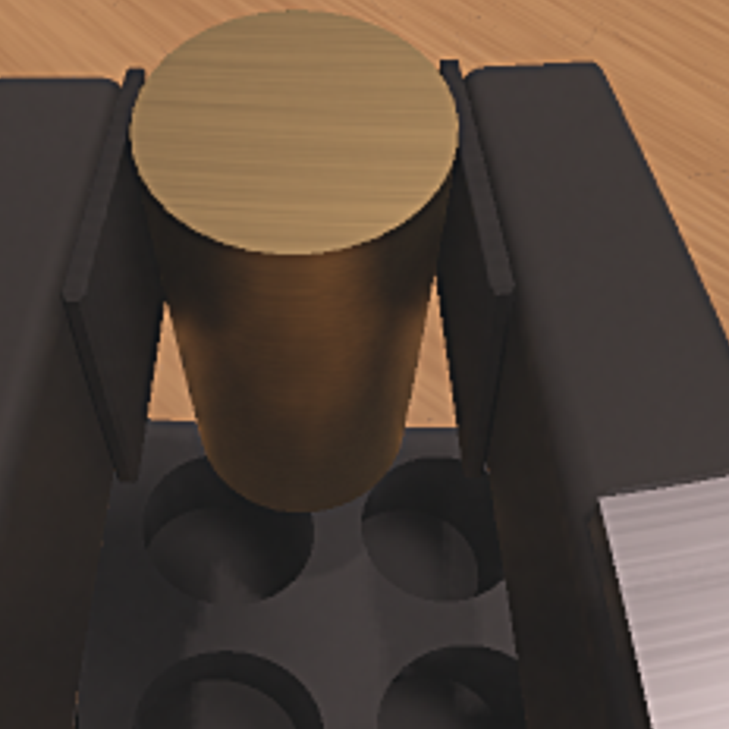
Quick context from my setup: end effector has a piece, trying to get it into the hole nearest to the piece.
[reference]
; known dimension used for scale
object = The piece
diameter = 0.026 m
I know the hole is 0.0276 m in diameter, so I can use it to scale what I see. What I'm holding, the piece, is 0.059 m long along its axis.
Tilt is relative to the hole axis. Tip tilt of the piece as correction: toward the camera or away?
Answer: As correction, the tip should be tilted 5° toward the camera.
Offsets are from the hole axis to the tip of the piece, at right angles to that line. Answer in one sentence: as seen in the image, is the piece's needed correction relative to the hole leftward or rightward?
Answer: Its needed correction is leftward.
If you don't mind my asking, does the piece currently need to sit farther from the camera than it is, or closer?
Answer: closer
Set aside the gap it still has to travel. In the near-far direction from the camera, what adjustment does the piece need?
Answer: Move it nearer the camera.
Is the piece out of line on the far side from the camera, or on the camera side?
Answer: On the far side from the camera, 2.6 mm.
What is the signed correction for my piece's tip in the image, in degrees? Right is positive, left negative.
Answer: -7°
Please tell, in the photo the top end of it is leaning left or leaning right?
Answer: left
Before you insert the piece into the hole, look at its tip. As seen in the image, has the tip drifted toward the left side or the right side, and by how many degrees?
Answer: The right side, 7 degrees
